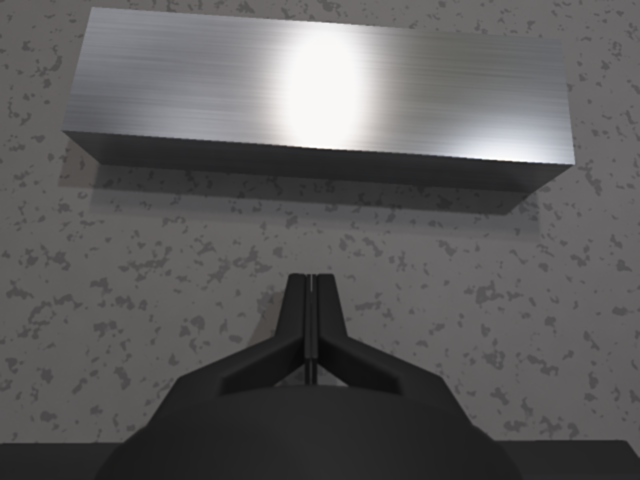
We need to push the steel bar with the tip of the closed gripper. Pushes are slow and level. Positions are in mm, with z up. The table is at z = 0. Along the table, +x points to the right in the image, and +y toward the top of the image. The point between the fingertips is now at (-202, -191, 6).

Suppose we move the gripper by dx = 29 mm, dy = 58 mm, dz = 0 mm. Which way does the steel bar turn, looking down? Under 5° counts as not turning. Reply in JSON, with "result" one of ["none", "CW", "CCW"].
{"result": "CCW"}

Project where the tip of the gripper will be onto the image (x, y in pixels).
(405, 104)

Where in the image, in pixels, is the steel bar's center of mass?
(322, 104)

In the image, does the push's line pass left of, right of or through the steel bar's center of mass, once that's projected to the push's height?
Right of it
